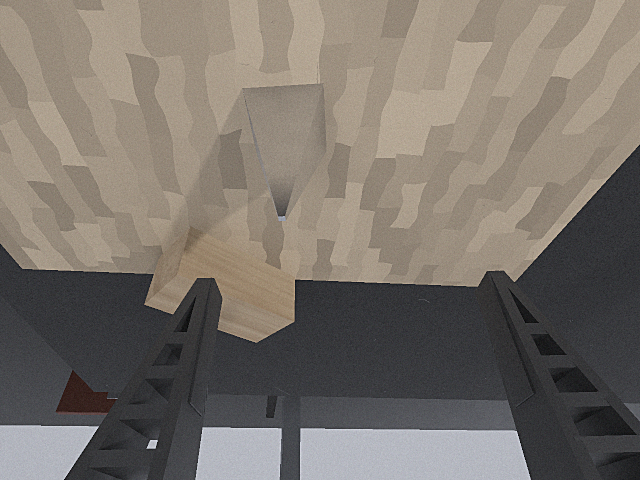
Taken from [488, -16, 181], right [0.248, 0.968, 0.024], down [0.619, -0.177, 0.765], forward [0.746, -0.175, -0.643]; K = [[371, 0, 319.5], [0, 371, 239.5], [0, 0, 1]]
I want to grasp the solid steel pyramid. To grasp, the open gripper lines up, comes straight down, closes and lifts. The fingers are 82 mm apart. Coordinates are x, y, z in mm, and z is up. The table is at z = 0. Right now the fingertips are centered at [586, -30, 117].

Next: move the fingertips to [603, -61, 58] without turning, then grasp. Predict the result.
It's held firmly, and lifts cleanly.
